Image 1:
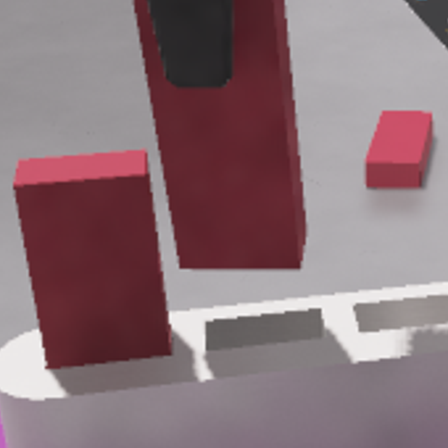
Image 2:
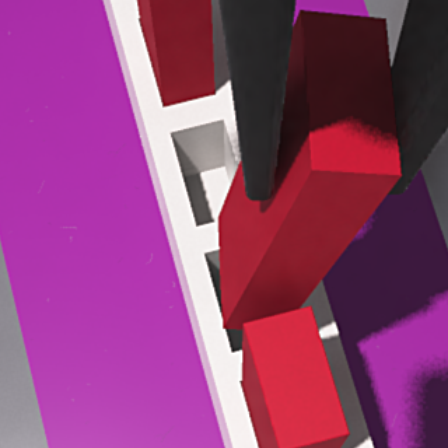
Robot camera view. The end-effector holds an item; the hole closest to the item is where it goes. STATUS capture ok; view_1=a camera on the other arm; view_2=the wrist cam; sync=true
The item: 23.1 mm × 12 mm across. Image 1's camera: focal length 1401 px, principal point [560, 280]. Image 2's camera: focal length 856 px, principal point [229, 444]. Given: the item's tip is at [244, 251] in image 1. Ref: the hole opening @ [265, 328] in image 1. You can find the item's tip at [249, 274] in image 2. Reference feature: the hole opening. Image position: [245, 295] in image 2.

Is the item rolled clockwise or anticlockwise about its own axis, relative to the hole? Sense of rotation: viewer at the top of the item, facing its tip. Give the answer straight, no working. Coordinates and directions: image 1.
Clockwise
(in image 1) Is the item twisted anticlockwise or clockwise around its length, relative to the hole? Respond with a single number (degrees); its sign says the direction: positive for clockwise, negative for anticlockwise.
12
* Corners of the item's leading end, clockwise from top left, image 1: [190, 231], [307, 232], [300, 270], [179, 270]
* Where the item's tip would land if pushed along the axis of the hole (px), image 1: [252, 330]
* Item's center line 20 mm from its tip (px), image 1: [233, 166]
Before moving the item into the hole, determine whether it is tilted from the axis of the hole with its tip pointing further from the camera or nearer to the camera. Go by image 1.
Further
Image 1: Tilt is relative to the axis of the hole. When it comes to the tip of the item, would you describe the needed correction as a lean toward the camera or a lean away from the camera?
Toward
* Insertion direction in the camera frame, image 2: [0.00, 0.19, 0.98]
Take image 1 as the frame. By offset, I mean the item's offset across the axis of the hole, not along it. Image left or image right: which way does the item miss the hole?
Image left
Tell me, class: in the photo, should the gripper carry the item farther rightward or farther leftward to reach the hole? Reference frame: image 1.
It should carry it farther rightward.
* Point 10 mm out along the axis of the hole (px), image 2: [246, 277]
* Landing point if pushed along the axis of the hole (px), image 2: [248, 305]
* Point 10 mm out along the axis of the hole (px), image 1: [260, 285]
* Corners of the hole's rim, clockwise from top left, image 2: [203, 253], [259, 238], [288, 338], [231, 353]
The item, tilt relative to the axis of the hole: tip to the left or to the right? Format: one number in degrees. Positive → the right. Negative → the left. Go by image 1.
1
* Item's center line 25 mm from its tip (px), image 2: [282, 215]
